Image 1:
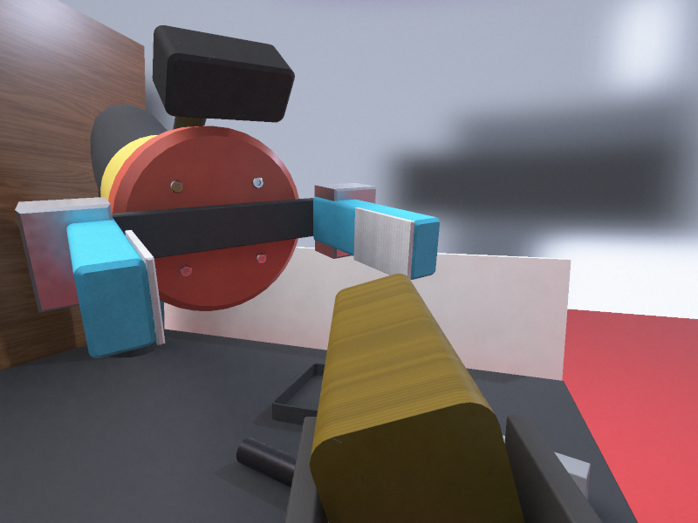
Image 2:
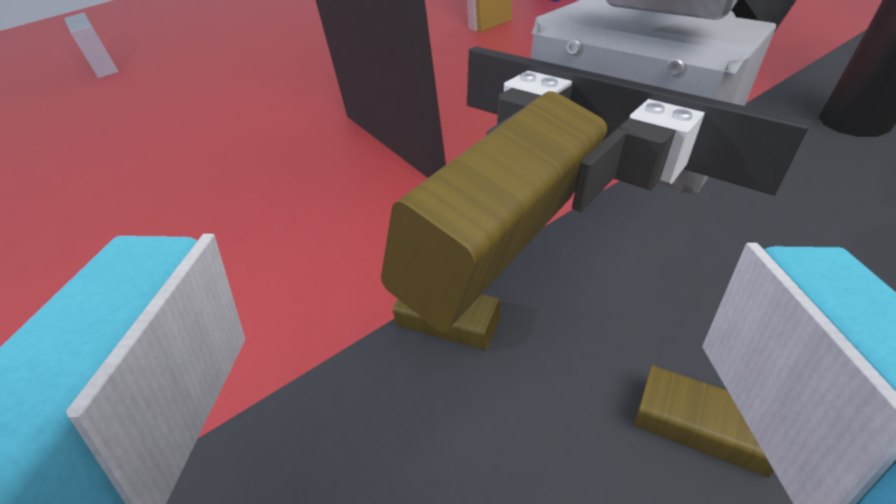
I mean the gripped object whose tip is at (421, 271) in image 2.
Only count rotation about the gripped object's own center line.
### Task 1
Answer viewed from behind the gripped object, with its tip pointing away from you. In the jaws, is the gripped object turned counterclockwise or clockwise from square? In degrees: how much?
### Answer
Counterclockwise, 16°

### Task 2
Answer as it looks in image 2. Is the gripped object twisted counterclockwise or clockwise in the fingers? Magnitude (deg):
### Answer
Clockwise, 16°

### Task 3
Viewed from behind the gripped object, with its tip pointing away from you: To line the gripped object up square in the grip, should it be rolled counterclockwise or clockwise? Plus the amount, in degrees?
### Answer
Clockwise, 16°

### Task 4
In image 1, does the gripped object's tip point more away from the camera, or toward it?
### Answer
Away
